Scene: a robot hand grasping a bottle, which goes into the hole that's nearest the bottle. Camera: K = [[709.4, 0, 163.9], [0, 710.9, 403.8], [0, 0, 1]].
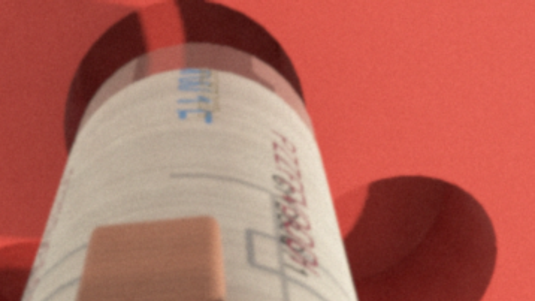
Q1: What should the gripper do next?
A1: Tilt the bottle's rear end 3.3° to the right and 3.1° toward the viewer, pivoting on its leading end. Shift the bottle 1.3 mm to the left and 2.4 mm toward the viewer. Then guide it straight in.
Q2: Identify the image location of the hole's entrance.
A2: [184, 135]
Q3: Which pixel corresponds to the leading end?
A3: [195, 167]
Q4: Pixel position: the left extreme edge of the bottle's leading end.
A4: [89, 175]
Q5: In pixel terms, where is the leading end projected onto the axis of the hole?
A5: [186, 154]
